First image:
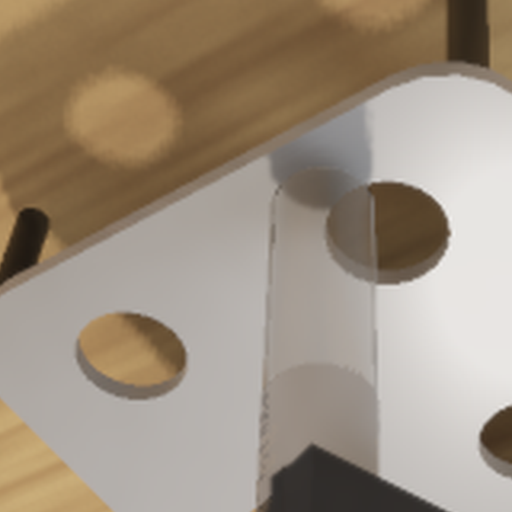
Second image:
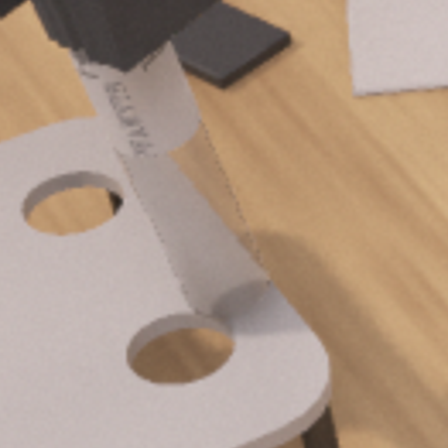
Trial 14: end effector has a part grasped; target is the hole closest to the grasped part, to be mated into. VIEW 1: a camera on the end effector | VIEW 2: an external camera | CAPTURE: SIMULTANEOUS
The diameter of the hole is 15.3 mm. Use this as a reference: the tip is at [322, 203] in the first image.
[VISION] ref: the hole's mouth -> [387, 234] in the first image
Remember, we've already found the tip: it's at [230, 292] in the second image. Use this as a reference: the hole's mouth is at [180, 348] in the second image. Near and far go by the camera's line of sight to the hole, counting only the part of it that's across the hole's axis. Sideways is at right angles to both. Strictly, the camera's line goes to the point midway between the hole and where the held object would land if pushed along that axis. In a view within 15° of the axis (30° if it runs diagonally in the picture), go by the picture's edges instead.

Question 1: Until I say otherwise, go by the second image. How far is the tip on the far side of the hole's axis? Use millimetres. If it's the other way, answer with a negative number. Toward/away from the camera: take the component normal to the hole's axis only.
5.4

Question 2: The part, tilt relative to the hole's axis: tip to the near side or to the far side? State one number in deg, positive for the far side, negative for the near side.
1

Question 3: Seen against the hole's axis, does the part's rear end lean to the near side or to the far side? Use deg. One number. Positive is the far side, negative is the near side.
-1

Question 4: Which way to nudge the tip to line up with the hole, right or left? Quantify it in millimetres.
left, 8.6 mm
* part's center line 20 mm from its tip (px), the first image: [320, 326]
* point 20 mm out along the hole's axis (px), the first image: [381, 339]
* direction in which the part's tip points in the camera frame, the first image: [0.04, -0.79, 0.62]
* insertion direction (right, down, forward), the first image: [0.09, -0.70, 0.70]
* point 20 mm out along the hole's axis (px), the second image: [150, 239]
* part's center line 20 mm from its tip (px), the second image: [183, 188]
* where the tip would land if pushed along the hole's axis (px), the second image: [234, 310]
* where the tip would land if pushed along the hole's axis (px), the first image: [324, 186]
